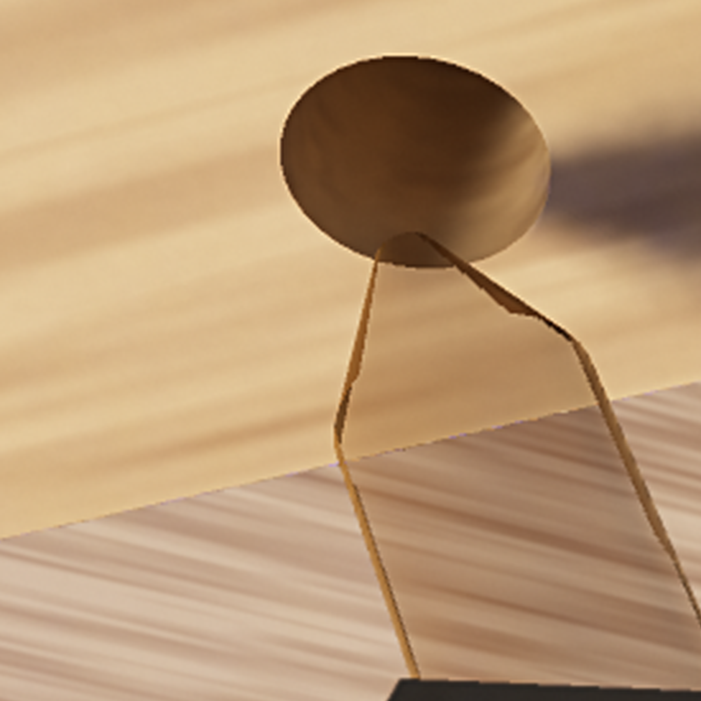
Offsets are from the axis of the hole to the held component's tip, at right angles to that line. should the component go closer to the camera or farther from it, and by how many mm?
closer to the camera, 0.8 mm
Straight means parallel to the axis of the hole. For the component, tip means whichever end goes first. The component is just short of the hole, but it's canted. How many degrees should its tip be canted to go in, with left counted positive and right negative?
-20°
